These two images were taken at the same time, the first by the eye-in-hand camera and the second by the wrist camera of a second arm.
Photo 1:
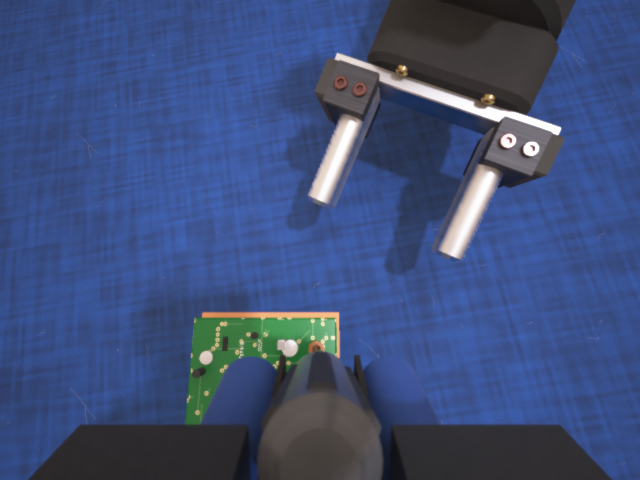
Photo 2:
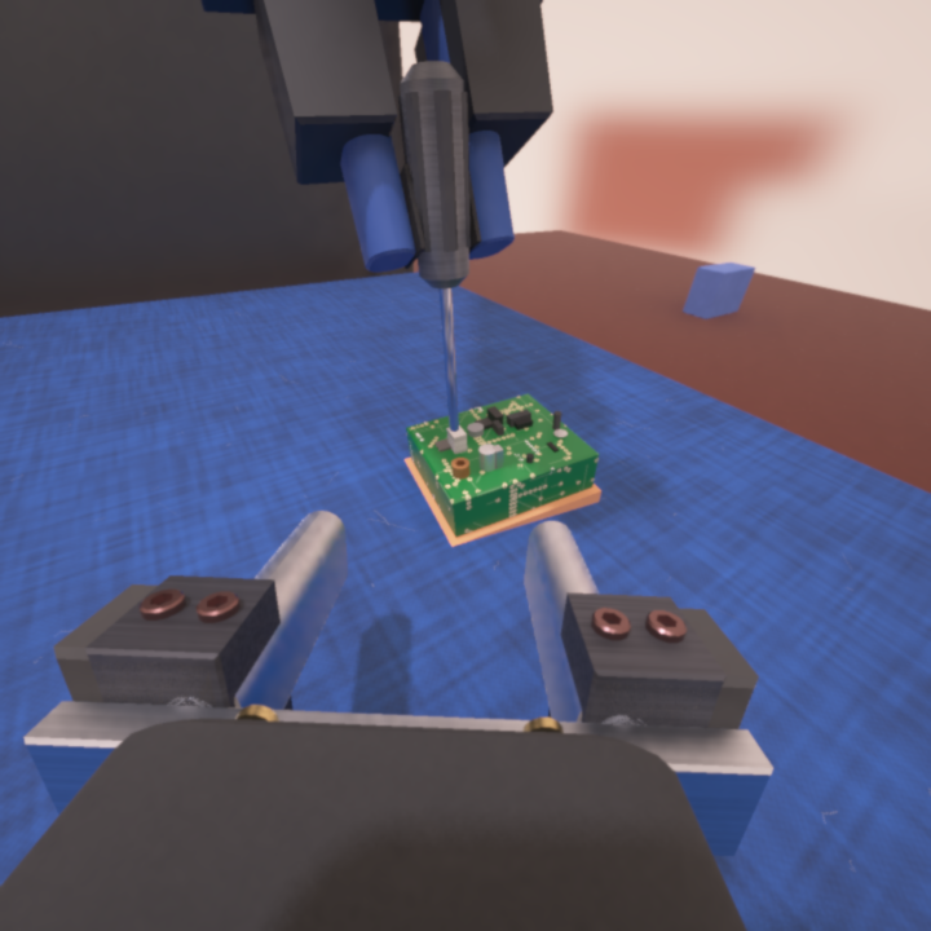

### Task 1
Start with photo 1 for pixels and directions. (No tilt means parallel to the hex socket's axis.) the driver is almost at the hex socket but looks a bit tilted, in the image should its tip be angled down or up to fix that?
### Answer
its tip should be angled down.

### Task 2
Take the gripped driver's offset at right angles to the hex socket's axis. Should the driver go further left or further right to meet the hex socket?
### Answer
left

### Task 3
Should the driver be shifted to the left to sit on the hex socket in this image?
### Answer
Yes

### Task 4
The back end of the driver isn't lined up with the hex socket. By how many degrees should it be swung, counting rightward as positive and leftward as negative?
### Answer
+2°

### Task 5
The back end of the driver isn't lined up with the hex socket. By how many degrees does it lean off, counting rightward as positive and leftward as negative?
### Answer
-2°
